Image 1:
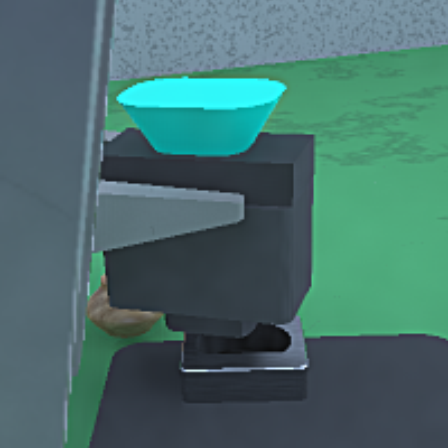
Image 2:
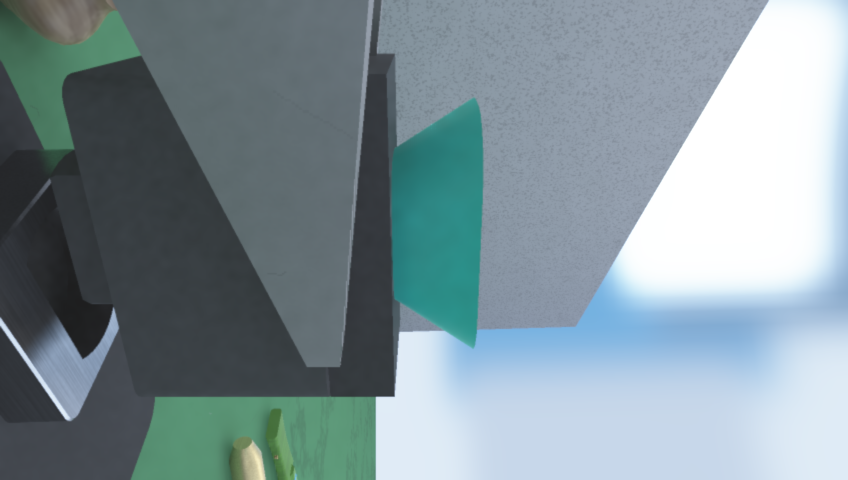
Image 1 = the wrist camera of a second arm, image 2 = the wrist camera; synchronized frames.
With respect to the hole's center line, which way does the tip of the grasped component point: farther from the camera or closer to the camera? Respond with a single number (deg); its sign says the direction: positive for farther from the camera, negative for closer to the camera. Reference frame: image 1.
2
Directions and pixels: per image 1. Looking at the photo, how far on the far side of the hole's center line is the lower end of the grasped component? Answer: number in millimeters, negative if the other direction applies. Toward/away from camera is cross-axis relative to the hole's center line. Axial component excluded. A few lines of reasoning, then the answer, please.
Image 1: tip at (212, 322), hole at (243, 340)
Image 2: tip at (91, 224), hole at (76, 282)
Let g be the gap along the axis, d the offset away from image 1's camera, and s the offset to the right in image 1
s ≈ -9.6 mm
In image 1 it looks 6.0 mm out along the axis: 0.9 g + 0.44 d + 0.01 s = 6.0
In image 2 it looks -10.7 mm across the axis (down is positive): -0.7 d + 0.71 s = -10.7
Solving: g = 4.1 mm, d = 5.5 mm
Final answer: 5.5
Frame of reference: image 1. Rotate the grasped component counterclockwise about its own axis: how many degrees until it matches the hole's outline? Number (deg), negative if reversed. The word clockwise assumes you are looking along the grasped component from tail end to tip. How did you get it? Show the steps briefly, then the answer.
Across its tip, its midline runs from (170, 318) to (255, 327)
Matched to the hole, that would run from (168, 324) to (256, 321)
So it's rolled about 16° clockwise
Final answer: 16
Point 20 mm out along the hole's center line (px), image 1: (241, 281)
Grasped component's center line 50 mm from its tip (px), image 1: (204, 167)
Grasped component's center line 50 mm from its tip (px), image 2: (359, 224)
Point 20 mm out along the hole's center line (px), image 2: (183, 279)
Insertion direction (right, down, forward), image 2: [-1.00, 0.02, -0.03]
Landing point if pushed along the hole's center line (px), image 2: (69, 224)
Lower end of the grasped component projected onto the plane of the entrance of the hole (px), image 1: (212, 334)
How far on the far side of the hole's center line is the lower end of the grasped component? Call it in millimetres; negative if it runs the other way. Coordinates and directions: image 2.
-2.2
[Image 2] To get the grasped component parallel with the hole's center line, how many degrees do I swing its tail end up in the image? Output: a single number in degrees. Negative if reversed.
1
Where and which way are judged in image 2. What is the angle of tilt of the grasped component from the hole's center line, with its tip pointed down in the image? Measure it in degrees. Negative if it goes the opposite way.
-1
